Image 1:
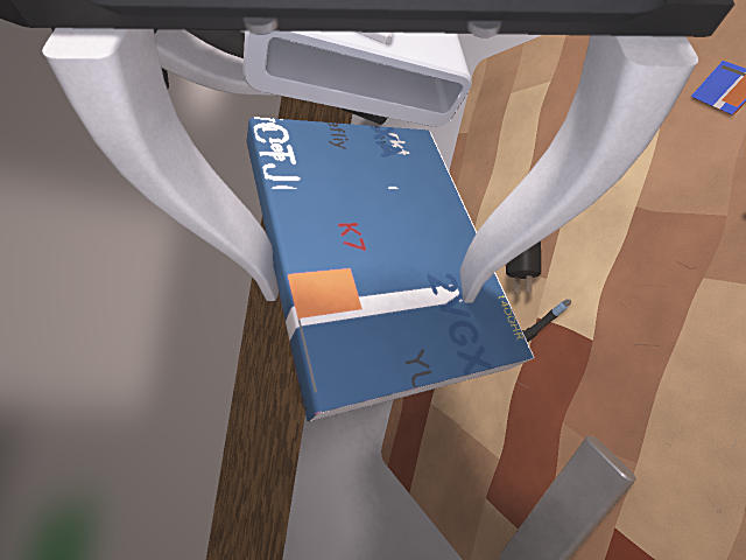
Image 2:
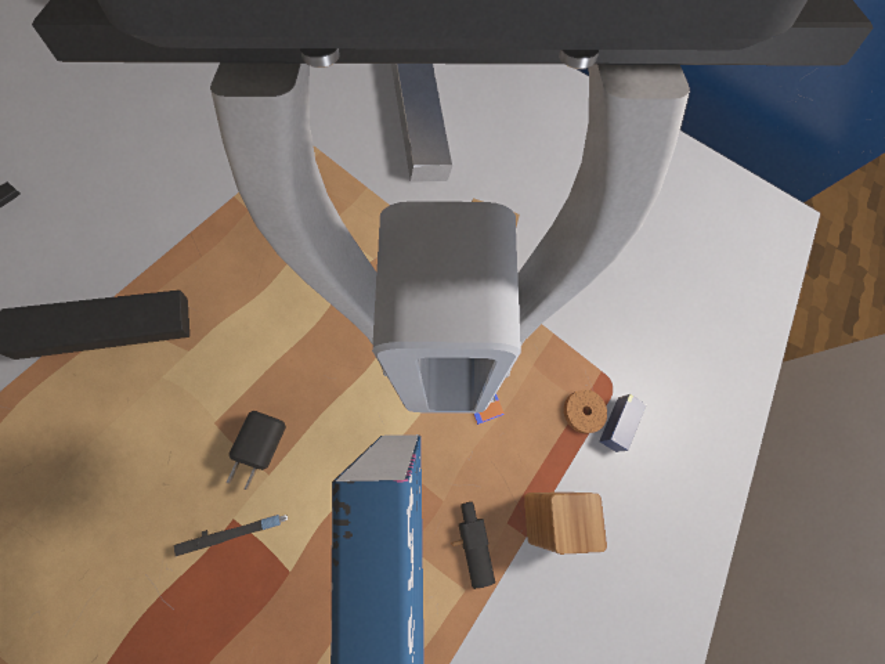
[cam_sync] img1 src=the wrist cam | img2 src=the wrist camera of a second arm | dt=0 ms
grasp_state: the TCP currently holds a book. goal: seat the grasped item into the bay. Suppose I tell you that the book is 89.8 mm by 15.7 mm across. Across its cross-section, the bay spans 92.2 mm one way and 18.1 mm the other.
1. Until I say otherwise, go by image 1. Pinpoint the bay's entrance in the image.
[369, 80]

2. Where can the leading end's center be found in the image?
[344, 136]

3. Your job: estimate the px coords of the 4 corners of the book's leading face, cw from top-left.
[249, 116], [431, 129], [417, 152], [245, 144]

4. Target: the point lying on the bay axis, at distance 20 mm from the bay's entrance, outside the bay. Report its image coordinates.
[373, 111]

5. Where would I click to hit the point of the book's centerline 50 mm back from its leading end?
[374, 223]

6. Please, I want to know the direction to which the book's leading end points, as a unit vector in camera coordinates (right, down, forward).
[-0.28, -0.88, 0.39]

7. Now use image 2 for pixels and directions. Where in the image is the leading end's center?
[390, 450]

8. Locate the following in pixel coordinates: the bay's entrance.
[453, 393]

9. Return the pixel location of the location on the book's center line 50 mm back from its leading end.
[391, 633]

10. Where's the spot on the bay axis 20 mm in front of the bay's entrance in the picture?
[452, 457]

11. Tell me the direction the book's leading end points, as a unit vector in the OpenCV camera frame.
[-0.02, -0.99, 0.11]

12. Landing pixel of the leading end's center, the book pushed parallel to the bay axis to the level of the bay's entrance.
[392, 387]

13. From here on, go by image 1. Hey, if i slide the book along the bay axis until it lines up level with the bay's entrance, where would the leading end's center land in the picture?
[342, 108]

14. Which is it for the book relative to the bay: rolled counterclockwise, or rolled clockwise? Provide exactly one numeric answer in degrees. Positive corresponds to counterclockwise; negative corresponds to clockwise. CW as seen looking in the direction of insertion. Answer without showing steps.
-1.3

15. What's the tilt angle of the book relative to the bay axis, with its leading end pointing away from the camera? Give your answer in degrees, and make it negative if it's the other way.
-2.5

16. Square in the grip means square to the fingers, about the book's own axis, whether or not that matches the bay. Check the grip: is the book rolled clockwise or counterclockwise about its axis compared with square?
Clockwise

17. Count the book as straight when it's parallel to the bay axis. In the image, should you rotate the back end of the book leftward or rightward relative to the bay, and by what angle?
Leftward, 10.4°

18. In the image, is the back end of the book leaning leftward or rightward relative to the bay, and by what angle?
Rightward, 10.4°

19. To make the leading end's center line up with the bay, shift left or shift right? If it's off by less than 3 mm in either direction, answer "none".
Right

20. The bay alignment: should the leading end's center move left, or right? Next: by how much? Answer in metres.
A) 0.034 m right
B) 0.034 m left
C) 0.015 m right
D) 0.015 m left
C

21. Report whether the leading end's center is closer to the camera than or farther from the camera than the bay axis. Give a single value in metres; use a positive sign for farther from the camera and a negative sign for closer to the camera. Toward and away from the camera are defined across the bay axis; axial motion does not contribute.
+0.014
